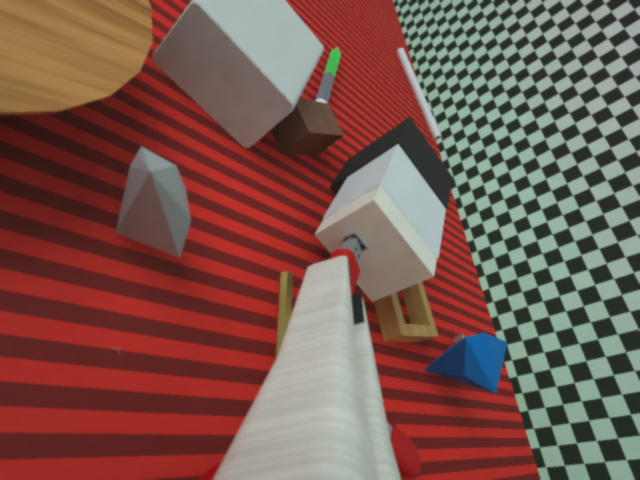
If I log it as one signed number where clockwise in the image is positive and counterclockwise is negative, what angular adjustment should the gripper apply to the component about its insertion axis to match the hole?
-19.8°
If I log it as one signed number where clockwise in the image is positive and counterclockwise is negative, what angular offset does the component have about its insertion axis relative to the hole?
19.8°
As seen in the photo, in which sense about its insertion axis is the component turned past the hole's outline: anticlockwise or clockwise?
clockwise
